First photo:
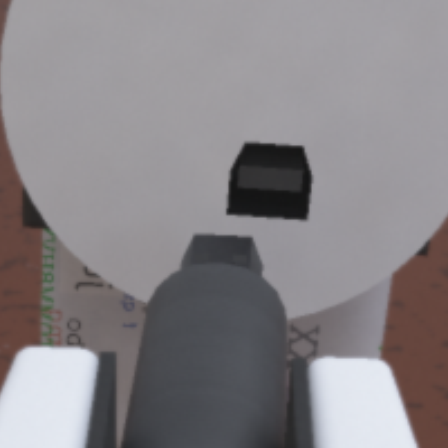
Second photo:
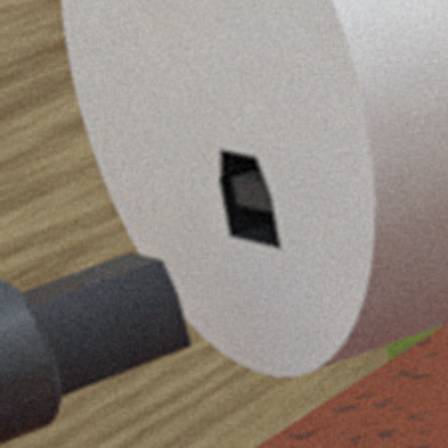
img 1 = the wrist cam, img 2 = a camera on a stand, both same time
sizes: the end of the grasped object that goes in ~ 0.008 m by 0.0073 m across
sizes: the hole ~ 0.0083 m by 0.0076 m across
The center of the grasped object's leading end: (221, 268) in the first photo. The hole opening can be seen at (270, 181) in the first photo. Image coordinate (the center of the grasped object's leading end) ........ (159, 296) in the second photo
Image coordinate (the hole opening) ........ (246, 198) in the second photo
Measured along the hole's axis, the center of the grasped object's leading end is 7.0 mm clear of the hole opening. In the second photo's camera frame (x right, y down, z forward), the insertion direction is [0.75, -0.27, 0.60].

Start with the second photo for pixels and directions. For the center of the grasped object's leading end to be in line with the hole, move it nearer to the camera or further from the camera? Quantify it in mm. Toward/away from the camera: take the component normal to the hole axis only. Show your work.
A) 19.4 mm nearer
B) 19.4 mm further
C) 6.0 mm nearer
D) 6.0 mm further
The second photo: leading end at (159, 296), hole at (246, 198)
The first photo: leading end at (221, 268), hole at (270, 181)
Let g be the gap along the axis, d the offset away from the second photo's camera, and s the offset downward in the second photo
s ≈ 5.5 mm
In the second photo it looks 8.9 mm out along the axis: 0.89 g + 0.45 d - 0.01 s = 8.9
In the first photo it looks -5.5 mm across the axis (right is positive): -1.0 d + 0.09 s = -5.5
Solving: g = 7.0 mm, d = 6.0 mm
So: C

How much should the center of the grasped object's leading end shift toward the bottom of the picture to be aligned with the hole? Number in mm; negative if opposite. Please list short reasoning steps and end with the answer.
Leading end at (159, 296), hole at (246, 198)
Gap along the axis ≈ 7.0 mm
Pushed straight in, it lands at (235, 272)
Its miss has a component of 68.0 px toward the bottom of the picture
Scale that way ≈ 12.34 px/mm
Offset = 68.0 / 12.34 = 5.5 mm
So: -5.5

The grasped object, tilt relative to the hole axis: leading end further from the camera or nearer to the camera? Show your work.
Leading end at (159, 296)
10 mm back along its center line: (46, 339)
If it were straight, that would be at (47, 333)
The difference has a component of 2.6 px further from the camera
At about 5.08 px/mm, that's 2.6 / 5.08 = 0.5 mm
Its rear end leans asin(0.5 / 10) = 3° that way, so its leading end points nearer to the camera
So: nearer

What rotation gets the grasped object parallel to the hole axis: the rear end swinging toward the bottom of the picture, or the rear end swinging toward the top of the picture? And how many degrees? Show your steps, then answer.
Leading end at (159, 296)
10 mm back along its center line: (46, 339)
If it were straight, that would be at (47, 333)
The difference has a component of 6.5 px toward the bottom of the picture
At about 12.73 px/mm, that's 6.5 / 12.73 = 0.5 mm
Its rear end leans asin(0.5 / 10) = 3° that way, so its leading end points toward the top of the picture
So: 3 degrees up
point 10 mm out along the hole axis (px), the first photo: (273, 214)
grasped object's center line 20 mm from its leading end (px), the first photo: (212, 364)
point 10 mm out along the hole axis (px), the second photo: (135, 231)
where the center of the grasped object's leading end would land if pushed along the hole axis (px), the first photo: (221, 244)
